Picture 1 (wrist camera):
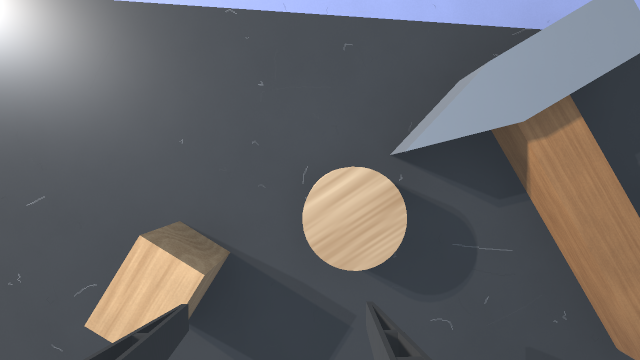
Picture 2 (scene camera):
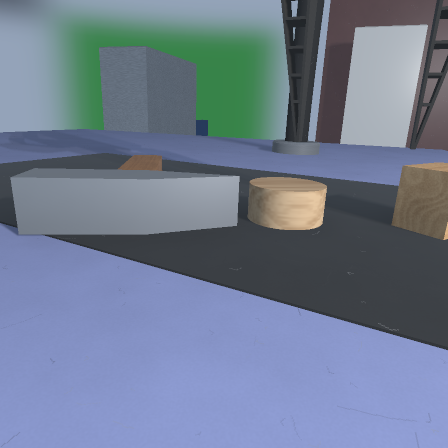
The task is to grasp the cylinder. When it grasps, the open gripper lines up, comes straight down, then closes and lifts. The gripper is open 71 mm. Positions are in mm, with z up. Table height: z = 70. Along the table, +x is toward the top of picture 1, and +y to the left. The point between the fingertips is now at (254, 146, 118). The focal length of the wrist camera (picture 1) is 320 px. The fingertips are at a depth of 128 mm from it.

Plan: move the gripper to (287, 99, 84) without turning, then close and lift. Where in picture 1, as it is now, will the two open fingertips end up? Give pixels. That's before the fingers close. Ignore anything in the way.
(309, 220) and (449, 218)

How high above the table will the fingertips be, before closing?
14 mm

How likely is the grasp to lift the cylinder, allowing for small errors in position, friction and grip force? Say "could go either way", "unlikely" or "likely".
unlikely
